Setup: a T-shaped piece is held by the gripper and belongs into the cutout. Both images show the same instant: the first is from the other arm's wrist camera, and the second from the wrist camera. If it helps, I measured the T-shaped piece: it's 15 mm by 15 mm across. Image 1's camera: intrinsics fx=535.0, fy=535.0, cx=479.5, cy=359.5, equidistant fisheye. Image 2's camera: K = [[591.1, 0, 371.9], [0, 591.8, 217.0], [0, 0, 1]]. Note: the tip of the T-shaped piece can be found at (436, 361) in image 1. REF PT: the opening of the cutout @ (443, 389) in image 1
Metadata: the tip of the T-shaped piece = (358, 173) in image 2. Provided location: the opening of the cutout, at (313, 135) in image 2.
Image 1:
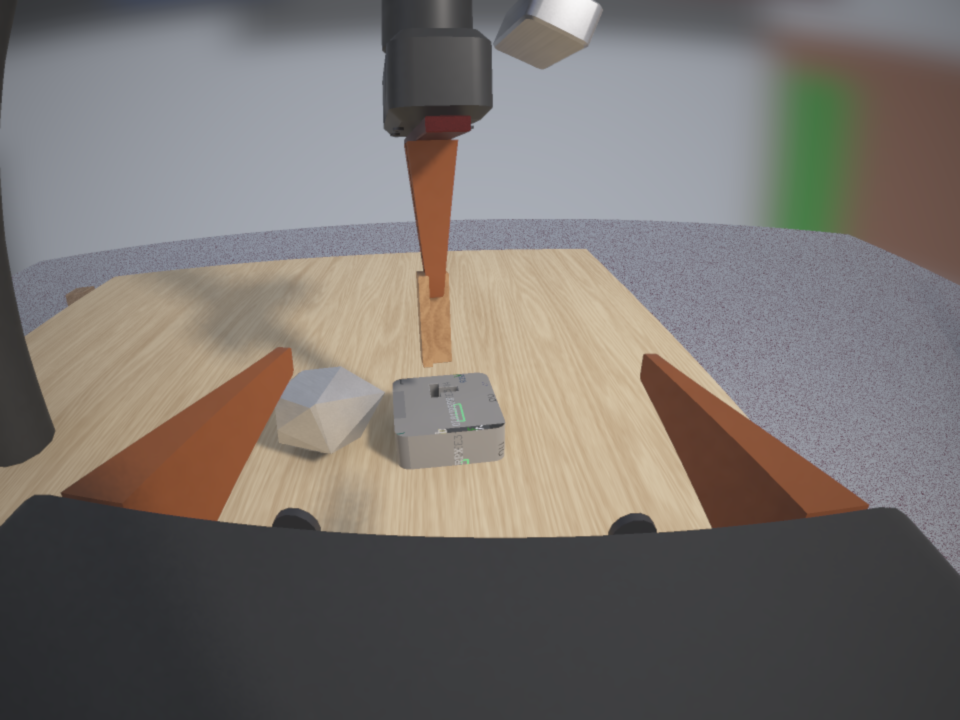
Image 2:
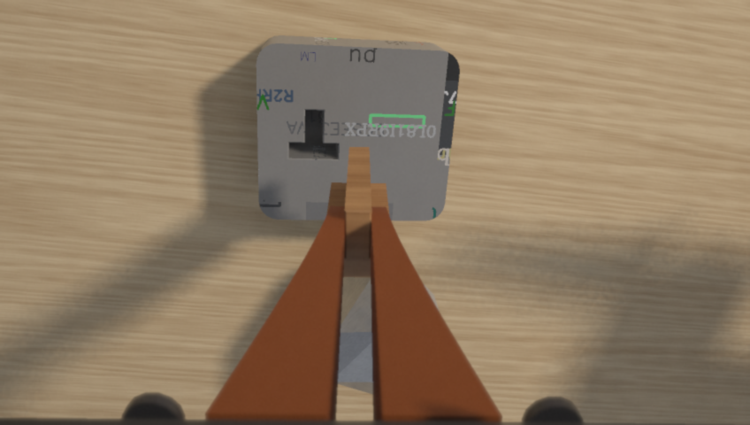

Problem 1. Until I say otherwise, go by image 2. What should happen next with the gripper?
Tilt the T-shaped piece's tail end 5° right, pivoting on its tip. Move the T-shaped piece 10.8 mm left and 6.4 mm towards the camera. Then guide it straight in.
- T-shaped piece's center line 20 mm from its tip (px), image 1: (434, 323)
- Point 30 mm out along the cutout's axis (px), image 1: (441, 339)
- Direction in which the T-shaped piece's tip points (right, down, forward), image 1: [0.02, 0.94, 0.35]
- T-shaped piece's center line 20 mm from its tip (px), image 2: (358, 199)
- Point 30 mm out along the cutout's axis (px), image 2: (316, 166)
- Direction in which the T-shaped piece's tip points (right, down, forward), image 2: [-0.02, -0.39, 0.92]
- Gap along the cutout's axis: 23.1 mm
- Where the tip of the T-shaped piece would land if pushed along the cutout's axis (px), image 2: (352, 148)
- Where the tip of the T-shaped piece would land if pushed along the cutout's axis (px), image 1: (438, 400)
